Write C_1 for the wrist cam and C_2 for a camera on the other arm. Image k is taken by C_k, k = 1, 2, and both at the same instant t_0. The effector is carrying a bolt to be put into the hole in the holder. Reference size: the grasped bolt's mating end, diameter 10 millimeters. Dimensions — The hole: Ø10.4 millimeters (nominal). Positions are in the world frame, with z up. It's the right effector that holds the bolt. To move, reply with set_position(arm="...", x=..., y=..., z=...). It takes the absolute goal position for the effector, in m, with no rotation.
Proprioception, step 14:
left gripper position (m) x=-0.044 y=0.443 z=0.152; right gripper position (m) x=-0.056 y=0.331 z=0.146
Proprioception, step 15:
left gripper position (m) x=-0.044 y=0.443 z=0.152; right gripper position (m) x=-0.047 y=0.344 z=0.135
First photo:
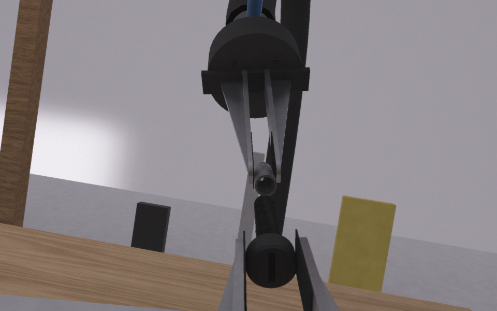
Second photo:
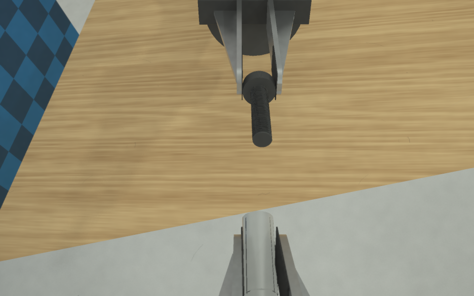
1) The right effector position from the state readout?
x=-0.047 y=0.344 z=0.135
